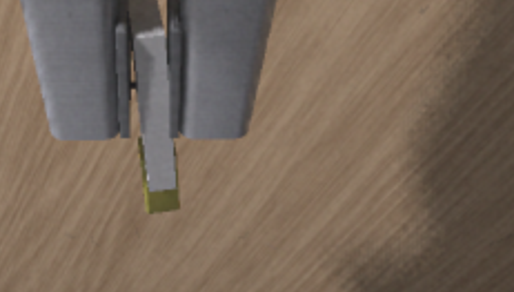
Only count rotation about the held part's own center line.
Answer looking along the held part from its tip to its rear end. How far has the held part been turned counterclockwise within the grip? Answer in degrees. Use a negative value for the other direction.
-5.8
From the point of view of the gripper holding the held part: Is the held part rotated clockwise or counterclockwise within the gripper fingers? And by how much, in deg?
Counterclockwise, 5.8°
